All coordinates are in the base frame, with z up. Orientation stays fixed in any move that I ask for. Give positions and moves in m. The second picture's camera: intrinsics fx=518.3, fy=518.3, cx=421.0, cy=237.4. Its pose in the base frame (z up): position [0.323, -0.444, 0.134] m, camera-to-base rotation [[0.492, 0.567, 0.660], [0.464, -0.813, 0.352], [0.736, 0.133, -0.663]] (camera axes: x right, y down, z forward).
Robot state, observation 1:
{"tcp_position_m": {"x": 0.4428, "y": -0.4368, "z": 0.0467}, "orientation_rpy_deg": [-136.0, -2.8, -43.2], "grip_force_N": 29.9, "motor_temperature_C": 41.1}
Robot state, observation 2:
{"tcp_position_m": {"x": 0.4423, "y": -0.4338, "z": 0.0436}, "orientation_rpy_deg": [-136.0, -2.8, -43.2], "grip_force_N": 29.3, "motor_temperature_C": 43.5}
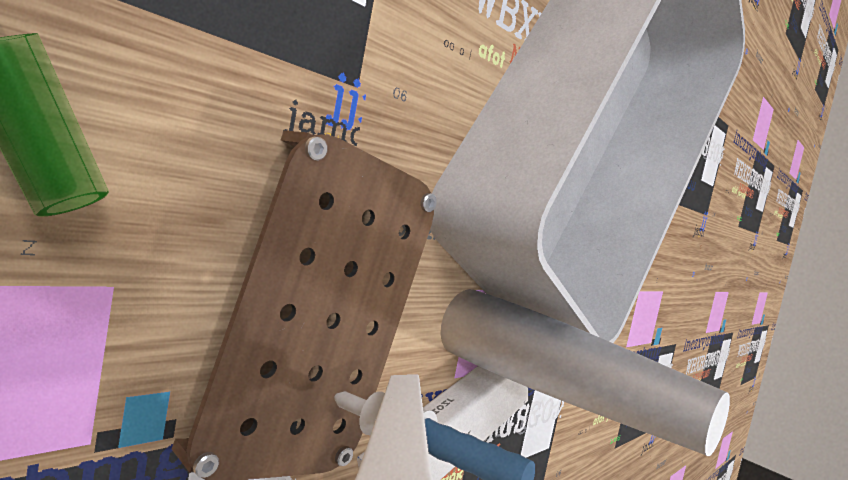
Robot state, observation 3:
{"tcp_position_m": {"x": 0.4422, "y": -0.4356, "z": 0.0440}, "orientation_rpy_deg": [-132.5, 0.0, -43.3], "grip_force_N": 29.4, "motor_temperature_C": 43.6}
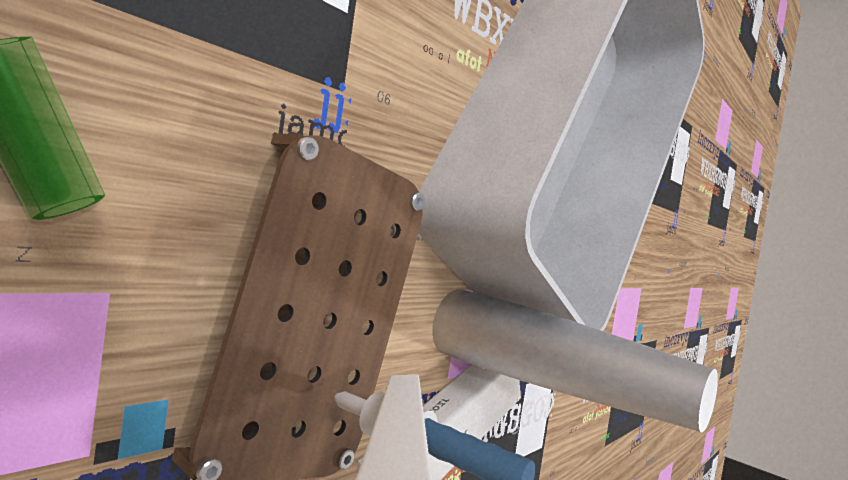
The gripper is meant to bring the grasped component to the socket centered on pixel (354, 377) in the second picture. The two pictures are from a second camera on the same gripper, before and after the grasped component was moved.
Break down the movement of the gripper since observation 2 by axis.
{"x": -0.0001, "y": -0.0018, "z": 0.0004}

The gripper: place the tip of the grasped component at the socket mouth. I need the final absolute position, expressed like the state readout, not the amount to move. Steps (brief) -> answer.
Now at {"x": 0.4422, "y": -0.4356, "z": 0.0440}
Move by {"x": 0.0076, "y": 0.0079, "z": -0.0051}
x: 0.4422 + 0.0076 = 0.4498
y: -0.4356 + 0.0079 = -0.4277
z: 0.0440 - 0.0051 = 0.0389
Final answer: {"x": 0.4498, "y": -0.4277, "z": 0.0389}

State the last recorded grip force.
29.4 N
